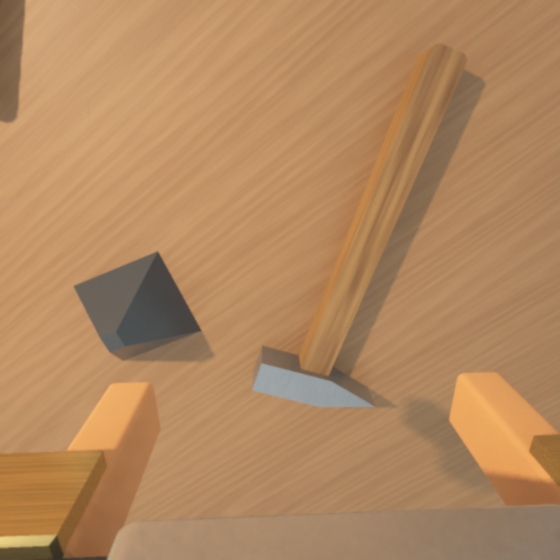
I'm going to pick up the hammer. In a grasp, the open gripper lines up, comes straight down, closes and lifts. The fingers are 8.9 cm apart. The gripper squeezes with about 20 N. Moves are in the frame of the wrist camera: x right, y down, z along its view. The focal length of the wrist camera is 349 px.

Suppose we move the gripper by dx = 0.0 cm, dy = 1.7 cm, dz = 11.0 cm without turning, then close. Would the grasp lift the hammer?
No.
